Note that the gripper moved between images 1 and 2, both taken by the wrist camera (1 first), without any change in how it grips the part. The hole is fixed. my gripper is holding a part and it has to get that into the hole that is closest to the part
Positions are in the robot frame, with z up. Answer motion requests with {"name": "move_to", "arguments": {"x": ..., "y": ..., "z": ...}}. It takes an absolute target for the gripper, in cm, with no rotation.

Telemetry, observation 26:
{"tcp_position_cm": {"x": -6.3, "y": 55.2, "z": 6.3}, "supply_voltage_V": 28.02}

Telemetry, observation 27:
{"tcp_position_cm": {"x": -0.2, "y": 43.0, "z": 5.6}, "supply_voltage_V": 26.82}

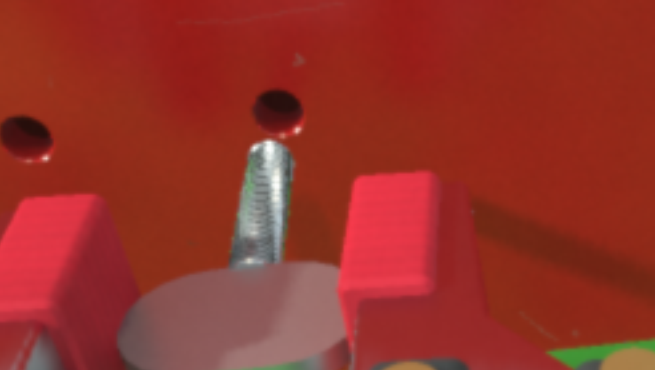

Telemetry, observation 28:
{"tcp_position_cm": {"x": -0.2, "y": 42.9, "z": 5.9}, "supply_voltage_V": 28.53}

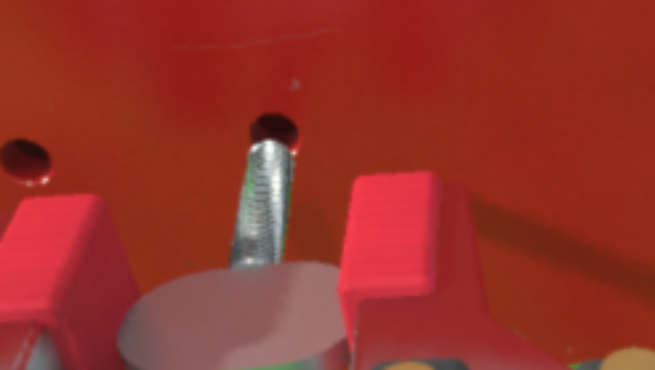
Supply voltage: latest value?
28.53 V

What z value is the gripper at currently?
5.9
